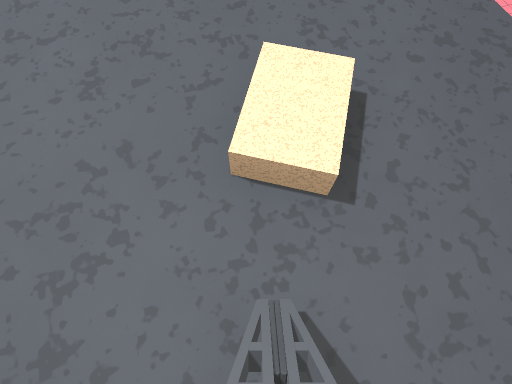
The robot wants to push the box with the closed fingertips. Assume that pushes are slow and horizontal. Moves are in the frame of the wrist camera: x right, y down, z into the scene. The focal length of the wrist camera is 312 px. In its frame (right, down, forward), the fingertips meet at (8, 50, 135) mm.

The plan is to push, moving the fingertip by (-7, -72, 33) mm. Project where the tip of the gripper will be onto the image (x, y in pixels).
(256, 152)

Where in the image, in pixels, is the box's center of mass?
(294, 115)

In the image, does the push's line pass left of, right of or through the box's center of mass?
Left of it

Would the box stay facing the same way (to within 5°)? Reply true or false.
false
